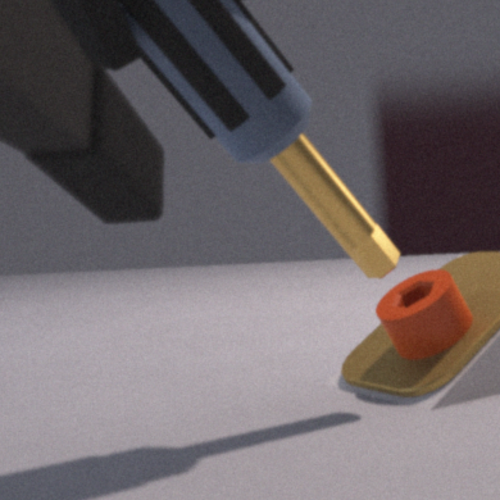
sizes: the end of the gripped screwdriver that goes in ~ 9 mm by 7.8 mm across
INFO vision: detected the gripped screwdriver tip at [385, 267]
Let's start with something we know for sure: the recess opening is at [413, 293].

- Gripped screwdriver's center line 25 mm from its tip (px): [318, 185]
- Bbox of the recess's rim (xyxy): [395, 283, 430, 305]
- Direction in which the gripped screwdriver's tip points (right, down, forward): [0.59, 0.72, 0.37]
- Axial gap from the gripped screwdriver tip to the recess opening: 13.4 mm
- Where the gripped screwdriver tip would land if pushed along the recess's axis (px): [411, 315]
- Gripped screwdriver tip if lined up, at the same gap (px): [387, 248]
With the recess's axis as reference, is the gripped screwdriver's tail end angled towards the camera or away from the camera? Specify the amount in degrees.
5.2 deg towards
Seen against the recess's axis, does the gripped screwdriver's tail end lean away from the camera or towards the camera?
Towards
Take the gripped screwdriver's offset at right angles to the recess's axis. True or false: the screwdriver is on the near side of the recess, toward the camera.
True
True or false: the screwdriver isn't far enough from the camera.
True
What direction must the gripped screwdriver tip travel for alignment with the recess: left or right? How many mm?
2.7 mm right
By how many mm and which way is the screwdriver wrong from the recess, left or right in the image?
2.7 mm left
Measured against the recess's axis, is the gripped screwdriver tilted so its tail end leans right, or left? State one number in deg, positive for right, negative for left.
-9.2
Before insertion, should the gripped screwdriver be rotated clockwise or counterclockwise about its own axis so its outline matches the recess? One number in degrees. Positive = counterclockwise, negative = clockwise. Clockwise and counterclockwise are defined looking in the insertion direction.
+1.7
